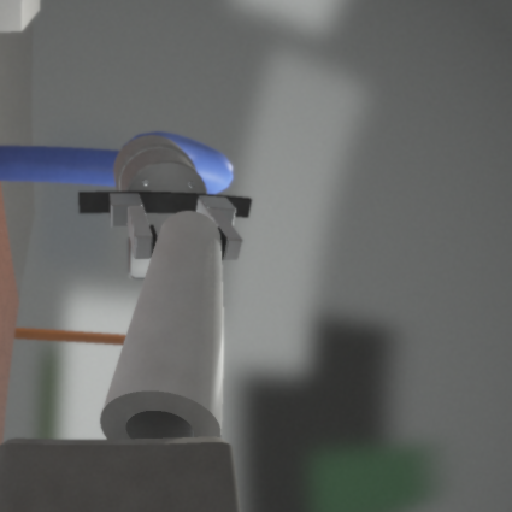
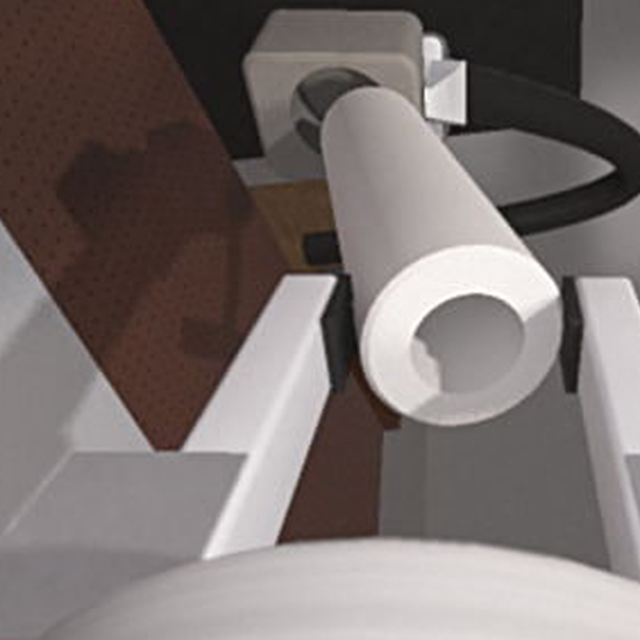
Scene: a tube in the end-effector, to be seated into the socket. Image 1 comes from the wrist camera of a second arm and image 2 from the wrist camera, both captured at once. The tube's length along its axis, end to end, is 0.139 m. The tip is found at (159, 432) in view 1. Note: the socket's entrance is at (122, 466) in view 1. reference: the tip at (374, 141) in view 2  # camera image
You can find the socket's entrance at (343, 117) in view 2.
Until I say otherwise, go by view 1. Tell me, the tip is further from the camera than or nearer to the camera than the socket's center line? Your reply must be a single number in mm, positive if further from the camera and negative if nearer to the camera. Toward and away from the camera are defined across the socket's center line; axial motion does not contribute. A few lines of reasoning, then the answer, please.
View 1: tip at (159, 432), socket at (122, 466)
View 2: tip at (374, 141), socket at (343, 117)
Let g be the gap along the axis, d the offset away from view 1's camera, and s the offset to the right in view 1
s ≈ 11.6 mm
In view 1 it looks 9.8 mm out along the axis: 0.97 g - 0.26 d + 0.01 s = 9.8
In view 2 it looks 4.2 mm out along the axis: 0.49 g - 0.84 d - 0.24 s = 4.2
Solving: g = 9.2 mm, d = -3.0 mm
=> -3.0
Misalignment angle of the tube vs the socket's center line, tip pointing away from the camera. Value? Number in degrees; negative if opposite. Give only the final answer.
-16
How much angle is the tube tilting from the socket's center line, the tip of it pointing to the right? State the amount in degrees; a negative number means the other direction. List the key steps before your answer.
Tip at (159, 432)
50 mm back along its center line: (176, 329)
If it were straight, that would be at (150, 303)
The difference has a component of 27.3 px to the right
At about 2.61 px/mm, that's 27.3 / 2.61 = 10.5 mm
Its tail end leans asin(10.5 / 50) = 12° that way, so its tip points to the left
=> -12
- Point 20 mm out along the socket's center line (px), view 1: (120, 405)
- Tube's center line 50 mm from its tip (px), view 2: (395, 185)
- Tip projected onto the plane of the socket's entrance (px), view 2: (376, 128)
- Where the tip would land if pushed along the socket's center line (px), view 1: (161, 461)
